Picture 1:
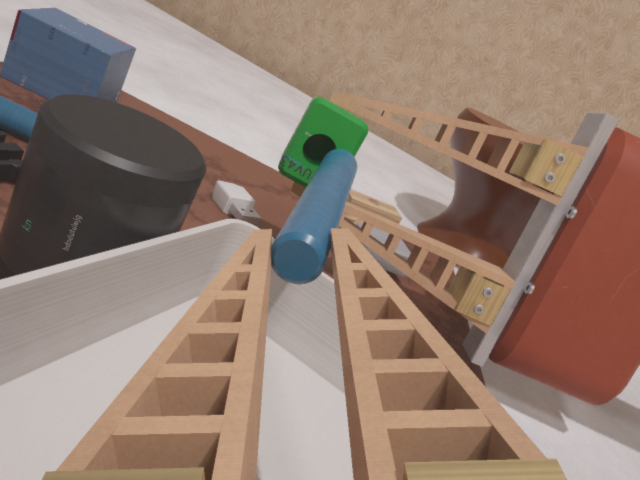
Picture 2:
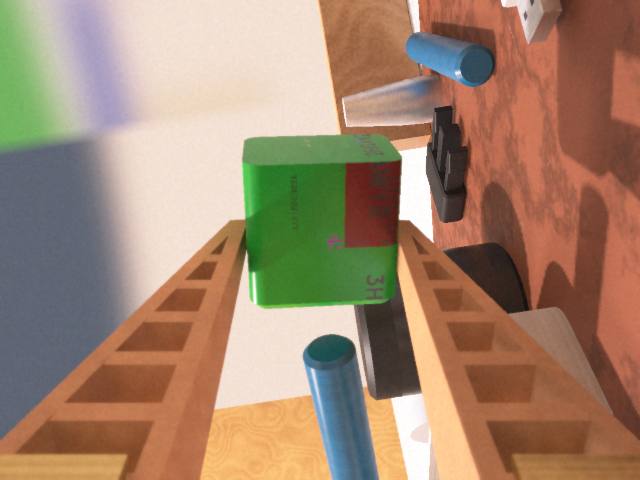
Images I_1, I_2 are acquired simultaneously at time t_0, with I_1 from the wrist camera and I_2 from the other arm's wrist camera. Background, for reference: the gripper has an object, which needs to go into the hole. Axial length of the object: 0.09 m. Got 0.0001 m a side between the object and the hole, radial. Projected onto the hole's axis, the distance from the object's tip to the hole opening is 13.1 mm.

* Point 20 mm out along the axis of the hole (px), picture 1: (320, 157)
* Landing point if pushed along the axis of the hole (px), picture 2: (328, 299)
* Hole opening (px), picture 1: (319, 151)
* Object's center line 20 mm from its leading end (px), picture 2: (340, 407)
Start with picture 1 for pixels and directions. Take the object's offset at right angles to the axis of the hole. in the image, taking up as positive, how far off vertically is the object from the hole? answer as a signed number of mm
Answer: -4.0 mm
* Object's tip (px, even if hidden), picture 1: (339, 165)
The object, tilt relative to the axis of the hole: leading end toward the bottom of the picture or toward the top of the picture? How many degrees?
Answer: 6° up
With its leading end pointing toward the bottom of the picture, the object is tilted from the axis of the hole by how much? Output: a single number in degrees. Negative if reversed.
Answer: -6
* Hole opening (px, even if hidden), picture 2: (325, 283)
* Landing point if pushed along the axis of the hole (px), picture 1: (338, 161)
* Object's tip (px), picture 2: (328, 347)
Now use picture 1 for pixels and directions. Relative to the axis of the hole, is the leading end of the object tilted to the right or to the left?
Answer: Right
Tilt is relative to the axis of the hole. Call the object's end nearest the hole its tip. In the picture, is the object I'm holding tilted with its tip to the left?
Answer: No
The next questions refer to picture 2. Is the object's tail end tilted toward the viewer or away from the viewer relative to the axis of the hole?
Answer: Away
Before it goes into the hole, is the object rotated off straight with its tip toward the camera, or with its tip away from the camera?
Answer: It's rotated with its tip toward the camera.
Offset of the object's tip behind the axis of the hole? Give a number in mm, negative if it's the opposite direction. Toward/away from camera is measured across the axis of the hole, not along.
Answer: -8.2
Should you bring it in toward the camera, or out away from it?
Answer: Out away from it
